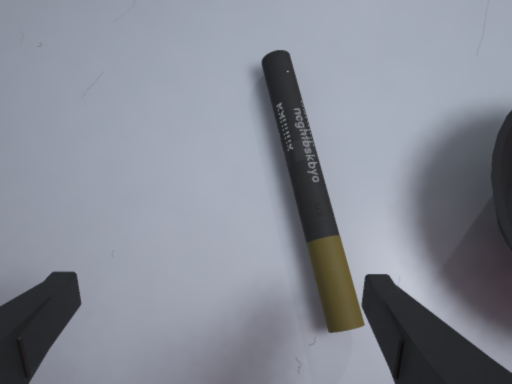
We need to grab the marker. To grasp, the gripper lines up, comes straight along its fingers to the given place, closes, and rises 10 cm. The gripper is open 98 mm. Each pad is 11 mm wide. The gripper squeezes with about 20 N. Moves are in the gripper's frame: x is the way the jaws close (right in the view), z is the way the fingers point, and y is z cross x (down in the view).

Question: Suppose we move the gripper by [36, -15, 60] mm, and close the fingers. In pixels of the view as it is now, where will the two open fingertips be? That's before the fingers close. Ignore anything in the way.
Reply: [203, 191] and [405, 193]

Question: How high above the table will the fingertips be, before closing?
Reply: 8 mm

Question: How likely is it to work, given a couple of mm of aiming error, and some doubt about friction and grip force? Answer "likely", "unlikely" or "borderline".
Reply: likely

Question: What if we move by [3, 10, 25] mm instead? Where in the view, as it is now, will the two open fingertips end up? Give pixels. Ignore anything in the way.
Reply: [117, 276] and [351, 278]

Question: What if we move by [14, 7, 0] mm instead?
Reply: [123, 305] and [400, 307]

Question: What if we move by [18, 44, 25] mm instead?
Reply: [159, 342] and [377, 344]

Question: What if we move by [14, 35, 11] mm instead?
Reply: [139, 348] and [380, 350]

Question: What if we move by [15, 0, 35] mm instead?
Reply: [149, 243] and [374, 245]

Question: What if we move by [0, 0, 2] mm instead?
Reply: [82, 284] and [360, 287]
